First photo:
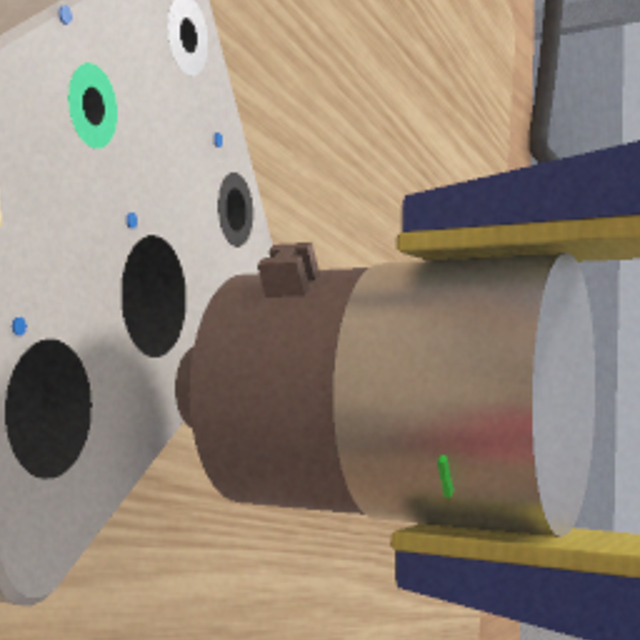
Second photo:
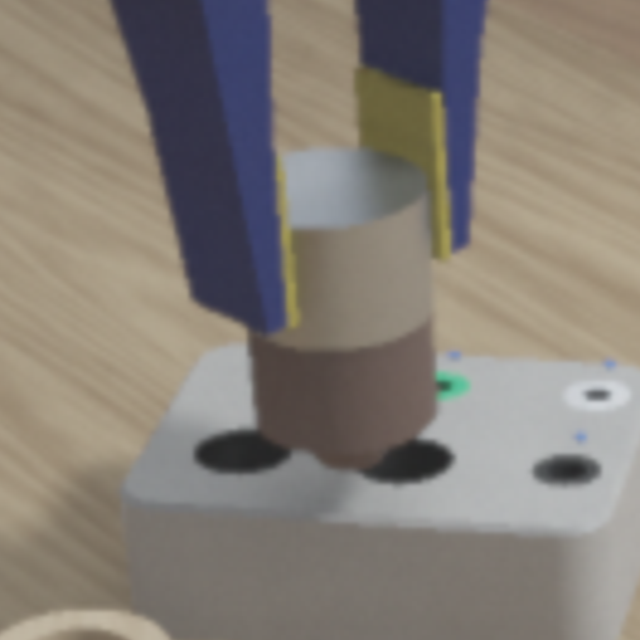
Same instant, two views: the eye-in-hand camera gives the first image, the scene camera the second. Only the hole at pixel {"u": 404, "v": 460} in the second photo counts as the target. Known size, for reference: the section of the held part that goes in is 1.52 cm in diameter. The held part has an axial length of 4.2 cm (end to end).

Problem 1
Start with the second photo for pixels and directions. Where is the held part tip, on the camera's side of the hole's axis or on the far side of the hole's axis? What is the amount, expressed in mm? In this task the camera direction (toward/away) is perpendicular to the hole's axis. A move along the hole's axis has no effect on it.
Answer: Camera's side, 8.1 mm
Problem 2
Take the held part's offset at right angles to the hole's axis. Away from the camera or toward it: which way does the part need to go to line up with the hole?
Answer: away
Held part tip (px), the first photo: [196, 387]
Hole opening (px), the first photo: [155, 296]
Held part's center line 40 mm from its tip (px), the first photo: [544, 394]
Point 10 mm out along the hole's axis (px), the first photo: [225, 293]
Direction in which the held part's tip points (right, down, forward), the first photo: [-0.80, -0.01, 0.60]
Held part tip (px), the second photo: [350, 455]
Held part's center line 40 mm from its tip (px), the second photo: [330, 200]
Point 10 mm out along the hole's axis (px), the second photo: [400, 400]
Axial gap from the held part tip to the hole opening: 5.7 mm
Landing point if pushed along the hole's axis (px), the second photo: [352, 489]
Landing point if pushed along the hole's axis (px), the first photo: [157, 386]
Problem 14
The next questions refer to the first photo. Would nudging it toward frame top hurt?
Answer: No
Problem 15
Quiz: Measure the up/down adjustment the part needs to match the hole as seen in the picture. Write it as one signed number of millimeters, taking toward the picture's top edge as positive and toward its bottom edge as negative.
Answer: +11.3 mm
